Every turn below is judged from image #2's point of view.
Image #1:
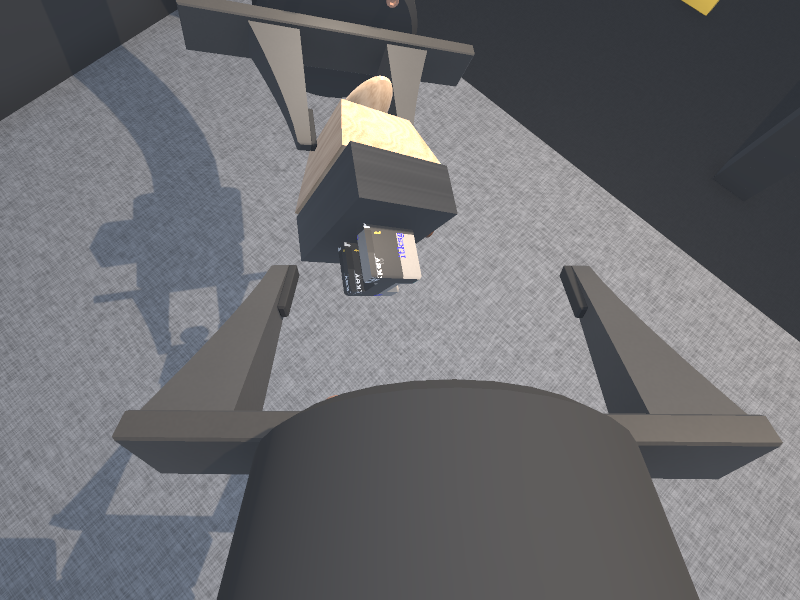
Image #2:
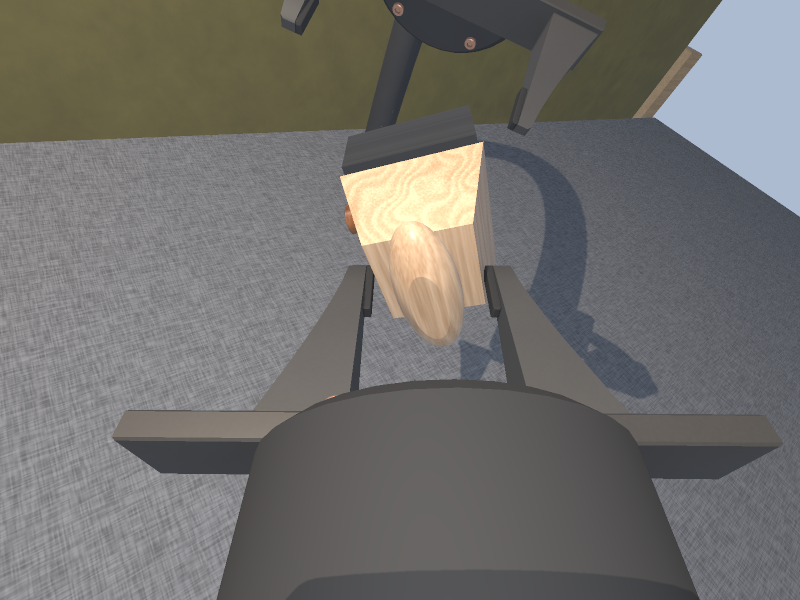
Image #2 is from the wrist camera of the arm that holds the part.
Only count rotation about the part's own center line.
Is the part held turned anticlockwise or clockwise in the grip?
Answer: Anticlockwise
